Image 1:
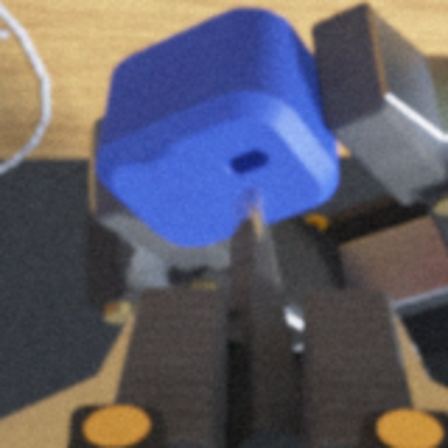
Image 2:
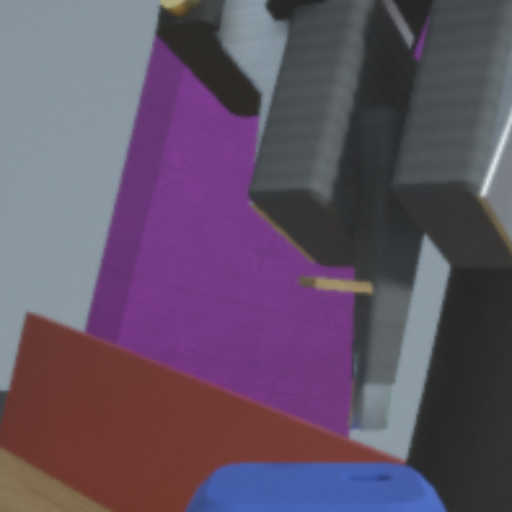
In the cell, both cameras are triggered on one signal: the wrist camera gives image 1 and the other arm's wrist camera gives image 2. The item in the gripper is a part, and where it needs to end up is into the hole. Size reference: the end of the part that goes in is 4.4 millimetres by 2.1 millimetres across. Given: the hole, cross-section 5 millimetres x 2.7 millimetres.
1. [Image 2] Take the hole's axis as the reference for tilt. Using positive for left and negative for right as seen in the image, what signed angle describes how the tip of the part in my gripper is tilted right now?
6°
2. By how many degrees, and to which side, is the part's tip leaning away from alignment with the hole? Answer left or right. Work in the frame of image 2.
6 degrees, left
